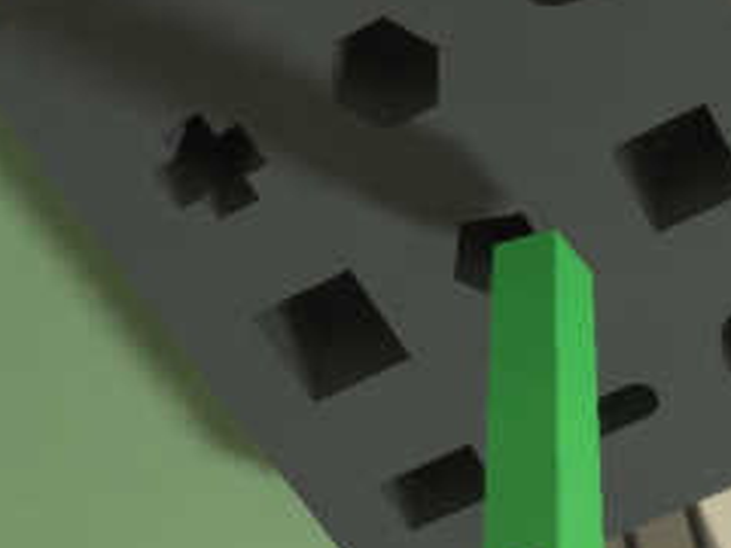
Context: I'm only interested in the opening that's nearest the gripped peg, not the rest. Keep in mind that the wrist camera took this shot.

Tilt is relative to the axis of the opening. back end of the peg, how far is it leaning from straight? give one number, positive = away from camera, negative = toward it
+3°
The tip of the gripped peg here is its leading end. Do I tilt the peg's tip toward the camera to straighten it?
No.
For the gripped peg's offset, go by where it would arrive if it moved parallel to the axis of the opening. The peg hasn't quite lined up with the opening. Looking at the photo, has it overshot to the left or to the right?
It has overshot to the right.
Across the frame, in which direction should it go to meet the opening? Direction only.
left
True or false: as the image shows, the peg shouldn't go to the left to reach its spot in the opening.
False
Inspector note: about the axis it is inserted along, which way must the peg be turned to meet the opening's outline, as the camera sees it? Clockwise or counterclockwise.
clockwise
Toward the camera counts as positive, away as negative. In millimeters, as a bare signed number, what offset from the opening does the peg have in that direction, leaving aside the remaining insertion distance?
2.5
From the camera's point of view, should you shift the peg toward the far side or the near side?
The far side
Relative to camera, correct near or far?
Far
